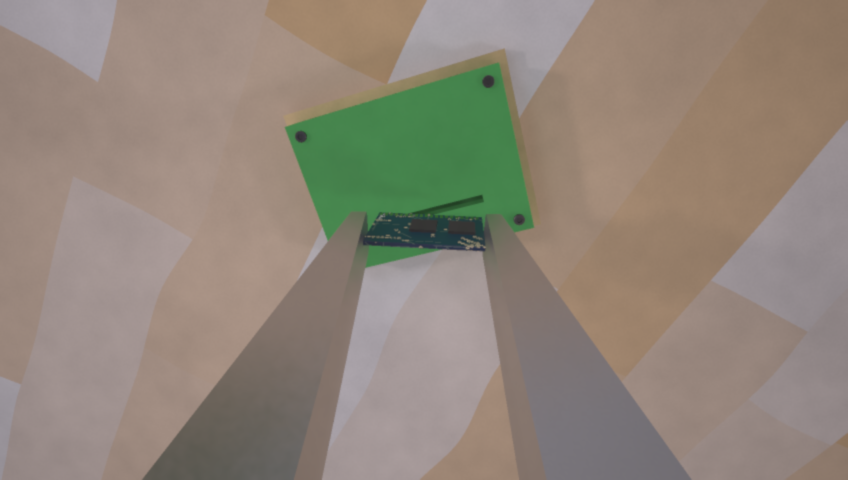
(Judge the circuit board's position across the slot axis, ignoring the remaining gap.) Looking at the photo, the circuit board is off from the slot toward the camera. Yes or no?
Yes
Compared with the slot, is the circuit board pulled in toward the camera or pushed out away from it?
Pulled in
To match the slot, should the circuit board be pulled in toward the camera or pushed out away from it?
Pushed out
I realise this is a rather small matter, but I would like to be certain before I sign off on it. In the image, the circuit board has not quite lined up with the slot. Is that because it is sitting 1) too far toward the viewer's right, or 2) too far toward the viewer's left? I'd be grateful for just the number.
2
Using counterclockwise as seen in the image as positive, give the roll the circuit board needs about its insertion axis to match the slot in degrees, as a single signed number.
17.3
